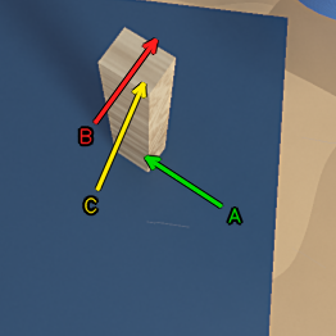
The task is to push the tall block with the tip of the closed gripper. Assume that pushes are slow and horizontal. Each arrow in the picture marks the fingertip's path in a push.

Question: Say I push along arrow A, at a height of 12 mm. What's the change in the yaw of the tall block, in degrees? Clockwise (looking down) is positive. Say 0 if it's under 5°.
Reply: 18
